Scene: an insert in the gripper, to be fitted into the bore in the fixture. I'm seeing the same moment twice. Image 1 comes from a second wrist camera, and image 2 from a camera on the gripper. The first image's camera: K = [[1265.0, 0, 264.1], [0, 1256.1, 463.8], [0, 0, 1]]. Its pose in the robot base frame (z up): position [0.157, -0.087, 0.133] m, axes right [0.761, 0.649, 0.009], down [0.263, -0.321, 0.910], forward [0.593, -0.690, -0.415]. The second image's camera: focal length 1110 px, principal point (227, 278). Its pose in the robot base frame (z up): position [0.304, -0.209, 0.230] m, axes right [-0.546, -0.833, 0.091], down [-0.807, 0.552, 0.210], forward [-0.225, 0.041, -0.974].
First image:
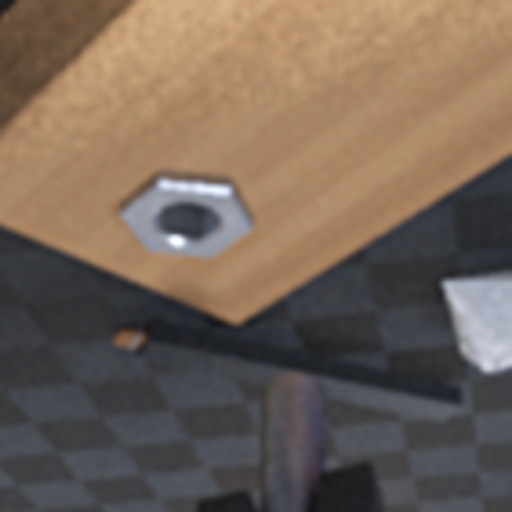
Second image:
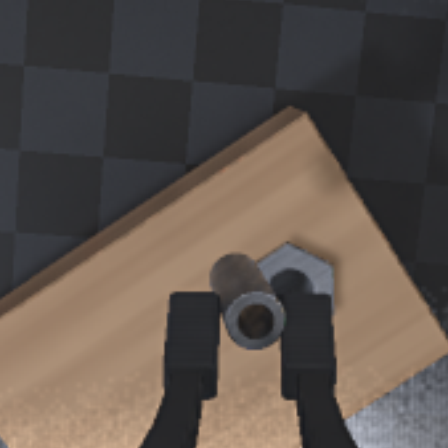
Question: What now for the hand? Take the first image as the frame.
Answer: Shift the insert 15 mm left and 4 mm toward the camera. Then push it straight in.
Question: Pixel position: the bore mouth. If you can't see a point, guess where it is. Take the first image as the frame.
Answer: (187, 223)
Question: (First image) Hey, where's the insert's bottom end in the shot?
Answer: (293, 389)
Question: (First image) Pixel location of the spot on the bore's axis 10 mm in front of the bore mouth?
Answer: (186, 282)
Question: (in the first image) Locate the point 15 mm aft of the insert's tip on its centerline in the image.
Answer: (293, 486)
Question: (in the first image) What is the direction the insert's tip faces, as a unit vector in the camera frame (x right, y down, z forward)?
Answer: [0.01, -0.90, 0.43]
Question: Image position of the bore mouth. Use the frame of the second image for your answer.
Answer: (290, 294)
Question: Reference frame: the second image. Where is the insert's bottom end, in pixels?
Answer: (235, 278)
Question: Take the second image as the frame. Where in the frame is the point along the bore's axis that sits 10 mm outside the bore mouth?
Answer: (298, 306)
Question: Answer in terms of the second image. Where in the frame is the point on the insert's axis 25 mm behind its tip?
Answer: (254, 319)
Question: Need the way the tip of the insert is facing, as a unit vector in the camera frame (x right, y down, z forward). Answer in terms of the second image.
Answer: [-0.11, -0.23, 0.97]
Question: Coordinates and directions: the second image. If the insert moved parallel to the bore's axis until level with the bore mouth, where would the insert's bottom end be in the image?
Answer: (222, 251)
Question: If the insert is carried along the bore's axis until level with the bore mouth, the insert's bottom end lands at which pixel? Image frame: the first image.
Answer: (290, 241)
